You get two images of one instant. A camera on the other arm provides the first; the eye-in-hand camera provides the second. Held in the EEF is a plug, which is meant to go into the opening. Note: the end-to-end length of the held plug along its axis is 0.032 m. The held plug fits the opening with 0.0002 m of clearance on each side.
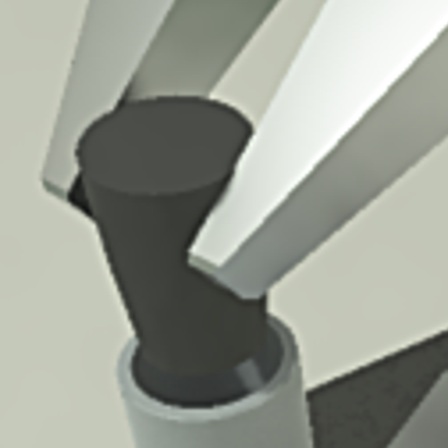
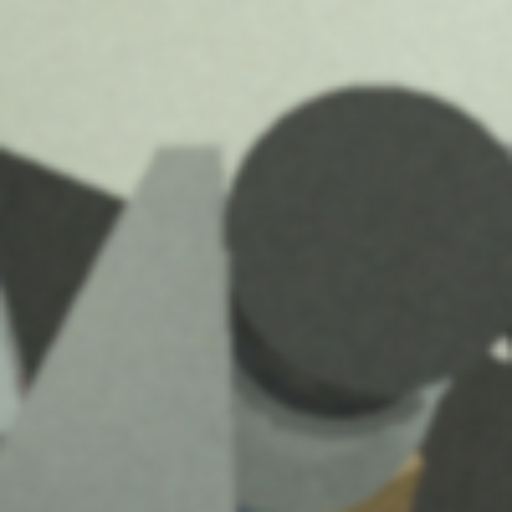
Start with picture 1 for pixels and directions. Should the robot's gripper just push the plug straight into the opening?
Yes. It's lined up and straight, so push it straight in.
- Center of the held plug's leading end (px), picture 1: [204, 333]
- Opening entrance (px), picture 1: [207, 357]
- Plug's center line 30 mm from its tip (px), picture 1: [168, 155]
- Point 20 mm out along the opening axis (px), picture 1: [185, 246]
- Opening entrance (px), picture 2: [334, 304]
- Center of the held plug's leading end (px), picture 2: [338, 300]
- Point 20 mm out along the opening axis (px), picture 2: [355, 269]
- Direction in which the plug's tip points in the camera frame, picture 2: [0.06, 0.23, 0.97]
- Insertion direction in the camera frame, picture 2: [0.06, 0.23, 0.97]
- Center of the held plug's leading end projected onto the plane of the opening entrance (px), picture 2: [334, 306]
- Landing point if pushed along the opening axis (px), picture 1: [209, 356]
